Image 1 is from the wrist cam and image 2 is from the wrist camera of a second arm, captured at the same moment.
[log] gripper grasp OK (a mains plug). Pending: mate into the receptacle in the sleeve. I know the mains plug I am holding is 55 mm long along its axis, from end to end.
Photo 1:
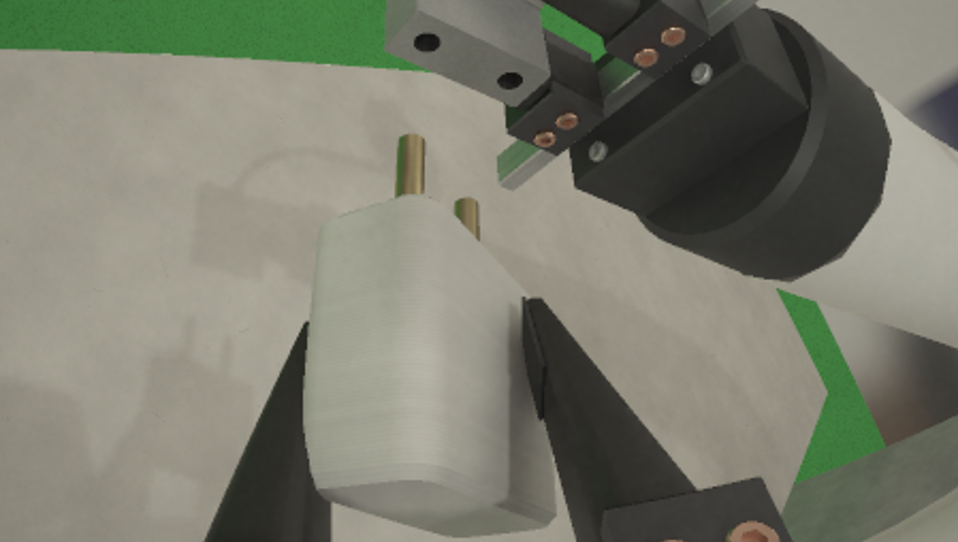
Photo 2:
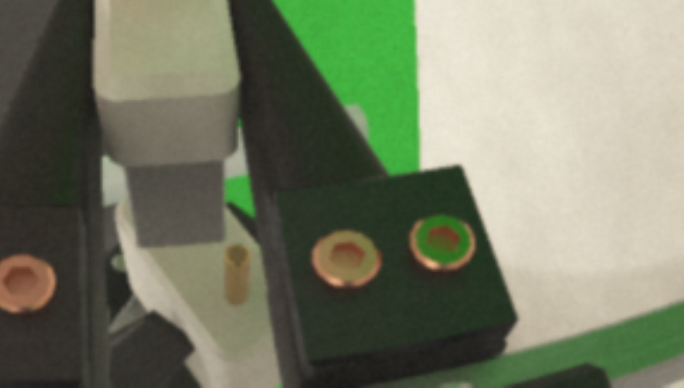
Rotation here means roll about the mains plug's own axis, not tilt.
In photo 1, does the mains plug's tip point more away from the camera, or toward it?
away
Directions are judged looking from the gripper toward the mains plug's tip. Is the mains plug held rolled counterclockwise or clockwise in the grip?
counterclockwise
